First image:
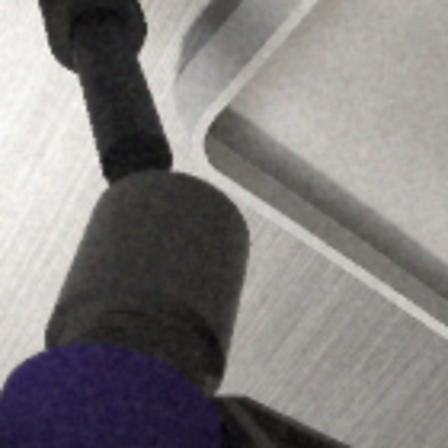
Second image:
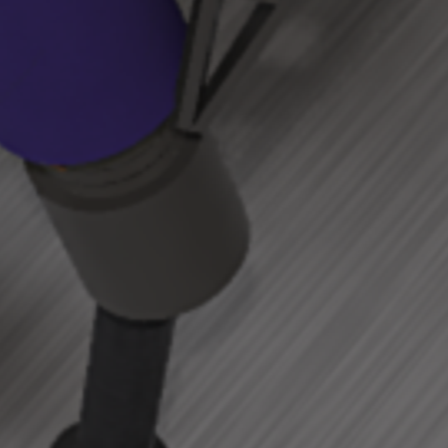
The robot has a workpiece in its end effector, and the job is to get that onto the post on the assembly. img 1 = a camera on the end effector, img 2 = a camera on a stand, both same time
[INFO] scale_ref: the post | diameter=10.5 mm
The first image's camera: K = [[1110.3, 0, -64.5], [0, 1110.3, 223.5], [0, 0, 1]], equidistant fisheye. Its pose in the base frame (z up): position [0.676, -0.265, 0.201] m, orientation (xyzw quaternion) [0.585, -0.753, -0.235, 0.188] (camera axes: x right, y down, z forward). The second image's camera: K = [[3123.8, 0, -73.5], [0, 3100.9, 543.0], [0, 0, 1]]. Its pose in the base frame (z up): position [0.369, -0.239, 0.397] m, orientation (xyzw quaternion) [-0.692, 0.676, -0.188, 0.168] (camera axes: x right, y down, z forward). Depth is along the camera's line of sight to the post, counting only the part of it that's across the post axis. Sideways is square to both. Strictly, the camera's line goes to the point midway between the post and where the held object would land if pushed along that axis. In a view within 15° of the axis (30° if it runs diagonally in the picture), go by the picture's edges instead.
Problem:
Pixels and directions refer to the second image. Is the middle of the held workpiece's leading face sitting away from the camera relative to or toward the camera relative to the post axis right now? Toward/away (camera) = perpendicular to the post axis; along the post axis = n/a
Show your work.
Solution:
The second image: leading end at [164, 246], post at [138, 295]
The first image: leading end at [169, 236], post at [137, 163]
Let g be the gap along the axis, d the offset away from the second image's camera, and s the offset to the right in the second image
s ≈ 2.0 mm
In the second image it looks 6.4 mm out along the axis: 0.56 g + 0.83 d = 6.4
In the first image it looks 10.5 mm out along the axis: 0.55 g - 0.81 d + 0.21 s = 10.5
Solving: g = 14.9 mm, d = -2.3 mm
So: toward

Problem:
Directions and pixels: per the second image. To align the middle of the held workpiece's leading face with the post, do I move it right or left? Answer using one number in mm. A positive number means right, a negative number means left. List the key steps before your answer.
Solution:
Leading end at [164, 246], post at [138, 295]
Gap along the axis ≈ 14.9 mm
Pushed straight on, it lands at [152, 313]
Its miss has a component of 16.2 px right
Scale that way ≈ 7.94 px/mm
Offset = 16.2 / 7.94 = 2.0 mm
So: -2.0

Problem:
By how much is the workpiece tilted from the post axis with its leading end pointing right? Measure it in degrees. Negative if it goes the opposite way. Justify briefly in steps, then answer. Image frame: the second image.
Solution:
Leading end at [164, 246]
30 mm back along its center line: [96, 99]
If it were straight, that would be at [190, 97]
The difference has a component of 92.1 px left
At about 8.8 px/mm, that's 92.1 / 8.8 = 10.5 mm
Its back end leans asin(10.5 / 30) = 20° that way, so its leading end points right
So: 20

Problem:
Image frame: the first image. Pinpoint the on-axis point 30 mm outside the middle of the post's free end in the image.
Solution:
[175, 295]

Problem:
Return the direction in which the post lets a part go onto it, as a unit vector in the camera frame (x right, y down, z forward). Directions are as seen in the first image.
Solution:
[-0.01, -0.57, 0.82]

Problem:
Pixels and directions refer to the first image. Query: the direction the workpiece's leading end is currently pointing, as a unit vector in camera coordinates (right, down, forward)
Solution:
[0.34, -0.59, 0.73]

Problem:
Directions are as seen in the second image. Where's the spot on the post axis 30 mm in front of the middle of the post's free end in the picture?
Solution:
[162, 155]

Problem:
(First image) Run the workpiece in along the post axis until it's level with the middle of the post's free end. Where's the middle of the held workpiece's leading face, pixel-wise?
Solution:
[151, 176]

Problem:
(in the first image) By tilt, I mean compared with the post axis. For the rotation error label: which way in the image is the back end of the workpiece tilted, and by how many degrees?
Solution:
Left, 20°
